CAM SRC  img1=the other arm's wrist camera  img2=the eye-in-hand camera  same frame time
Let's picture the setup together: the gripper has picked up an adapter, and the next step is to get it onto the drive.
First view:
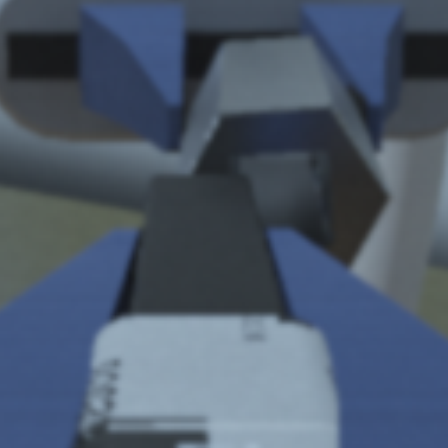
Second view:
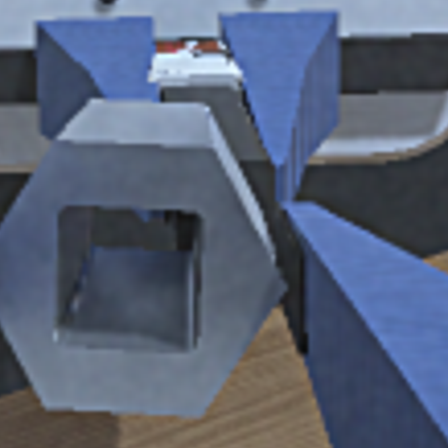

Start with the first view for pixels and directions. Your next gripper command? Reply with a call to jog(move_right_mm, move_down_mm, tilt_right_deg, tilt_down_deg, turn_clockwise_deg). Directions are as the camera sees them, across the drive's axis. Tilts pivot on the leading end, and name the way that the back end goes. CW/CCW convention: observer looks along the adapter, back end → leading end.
jog(-10.4, 2.2, -3, 5, -4)
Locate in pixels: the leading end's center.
(280, 203)
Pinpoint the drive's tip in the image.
(200, 223)
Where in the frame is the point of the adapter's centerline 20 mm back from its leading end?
(276, 159)
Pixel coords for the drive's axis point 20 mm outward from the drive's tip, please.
(198, 189)
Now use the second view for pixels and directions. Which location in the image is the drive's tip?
(225, 210)
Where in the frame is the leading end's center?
(144, 198)
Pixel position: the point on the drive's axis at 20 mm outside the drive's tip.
(239, 254)
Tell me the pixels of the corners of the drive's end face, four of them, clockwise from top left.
(174, 163), (275, 160), (275, 256), (177, 259)
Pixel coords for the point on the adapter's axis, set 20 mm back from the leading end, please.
(138, 225)
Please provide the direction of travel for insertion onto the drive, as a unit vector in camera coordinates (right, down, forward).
[0.03, -0.20, 0.98]
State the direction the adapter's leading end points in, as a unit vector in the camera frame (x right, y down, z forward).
[0.08, -0.11, 0.99]
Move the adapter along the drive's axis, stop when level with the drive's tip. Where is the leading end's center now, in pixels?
(144, 195)
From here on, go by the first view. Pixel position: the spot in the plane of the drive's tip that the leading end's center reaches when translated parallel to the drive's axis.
(281, 206)
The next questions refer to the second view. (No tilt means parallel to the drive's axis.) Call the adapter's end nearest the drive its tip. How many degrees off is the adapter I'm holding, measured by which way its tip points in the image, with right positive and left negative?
3°
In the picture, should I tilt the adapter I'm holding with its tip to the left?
Yes
